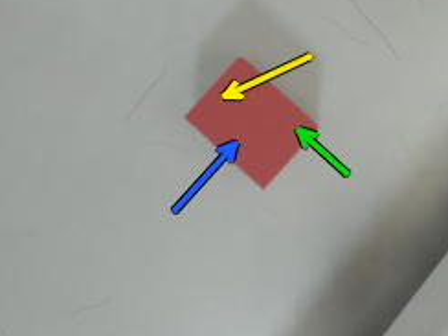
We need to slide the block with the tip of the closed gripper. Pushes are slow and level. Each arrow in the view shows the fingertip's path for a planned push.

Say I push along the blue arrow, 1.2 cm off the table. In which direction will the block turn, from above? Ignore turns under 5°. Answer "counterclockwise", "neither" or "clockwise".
neither
